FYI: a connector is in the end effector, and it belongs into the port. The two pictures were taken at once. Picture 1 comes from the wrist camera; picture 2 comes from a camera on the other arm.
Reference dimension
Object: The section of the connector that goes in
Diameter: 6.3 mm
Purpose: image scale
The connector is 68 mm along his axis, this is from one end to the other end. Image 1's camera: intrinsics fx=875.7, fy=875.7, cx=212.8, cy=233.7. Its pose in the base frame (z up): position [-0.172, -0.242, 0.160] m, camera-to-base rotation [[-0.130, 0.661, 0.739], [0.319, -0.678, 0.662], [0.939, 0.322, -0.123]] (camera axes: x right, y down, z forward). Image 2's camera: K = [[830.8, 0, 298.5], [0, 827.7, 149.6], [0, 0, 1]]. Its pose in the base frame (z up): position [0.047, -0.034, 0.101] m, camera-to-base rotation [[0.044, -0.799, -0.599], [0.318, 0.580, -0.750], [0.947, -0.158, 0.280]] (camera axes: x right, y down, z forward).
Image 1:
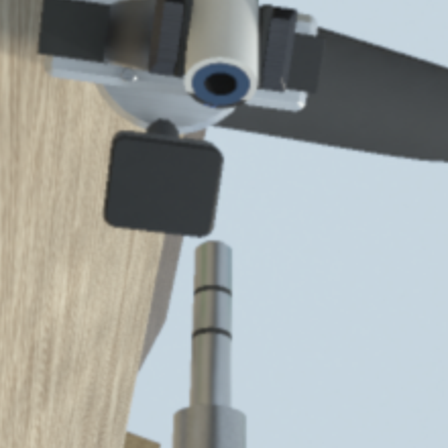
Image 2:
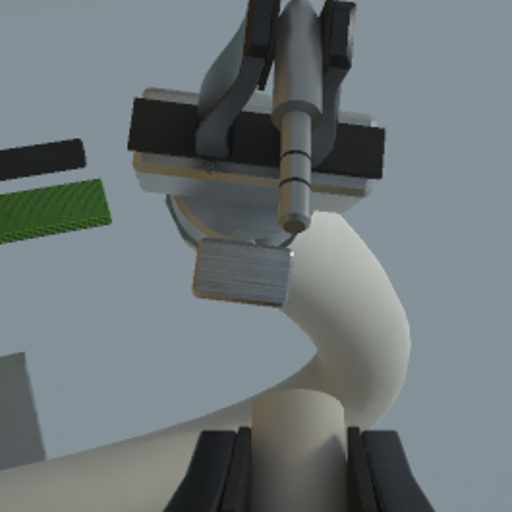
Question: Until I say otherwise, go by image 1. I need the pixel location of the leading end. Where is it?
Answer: (213, 246)

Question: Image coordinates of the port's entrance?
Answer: (220, 84)

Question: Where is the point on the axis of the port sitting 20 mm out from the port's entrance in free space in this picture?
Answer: (217, 163)

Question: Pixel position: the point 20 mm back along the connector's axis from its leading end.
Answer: (211, 356)

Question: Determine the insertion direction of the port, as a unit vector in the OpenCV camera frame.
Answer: [0.04, -0.83, 0.56]

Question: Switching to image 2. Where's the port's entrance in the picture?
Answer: (297, 412)

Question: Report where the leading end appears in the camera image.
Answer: (294, 227)

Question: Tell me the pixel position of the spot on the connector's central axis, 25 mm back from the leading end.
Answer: (296, 134)

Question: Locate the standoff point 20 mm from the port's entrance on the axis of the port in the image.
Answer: (296, 306)

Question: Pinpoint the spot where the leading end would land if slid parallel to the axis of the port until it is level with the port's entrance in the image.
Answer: (295, 420)

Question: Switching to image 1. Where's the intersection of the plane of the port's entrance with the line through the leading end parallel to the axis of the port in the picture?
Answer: (221, 74)

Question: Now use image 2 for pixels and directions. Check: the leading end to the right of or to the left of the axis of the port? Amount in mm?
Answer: 0 mm

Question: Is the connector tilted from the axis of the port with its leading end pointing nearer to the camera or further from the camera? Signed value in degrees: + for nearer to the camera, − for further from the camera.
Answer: -2

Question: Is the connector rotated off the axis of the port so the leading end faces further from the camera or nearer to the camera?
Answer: further

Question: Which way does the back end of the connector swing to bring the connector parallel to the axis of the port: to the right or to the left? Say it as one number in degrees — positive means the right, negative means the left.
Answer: -1

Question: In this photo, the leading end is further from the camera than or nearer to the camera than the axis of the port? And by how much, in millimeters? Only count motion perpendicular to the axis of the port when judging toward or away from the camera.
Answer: 3 mm further

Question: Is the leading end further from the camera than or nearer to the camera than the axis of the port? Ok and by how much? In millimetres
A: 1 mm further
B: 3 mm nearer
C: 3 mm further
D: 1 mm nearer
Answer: C

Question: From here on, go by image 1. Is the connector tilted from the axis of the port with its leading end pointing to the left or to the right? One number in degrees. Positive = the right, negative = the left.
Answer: -1

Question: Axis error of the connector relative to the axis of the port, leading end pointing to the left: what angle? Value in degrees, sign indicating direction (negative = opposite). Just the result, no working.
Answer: 1
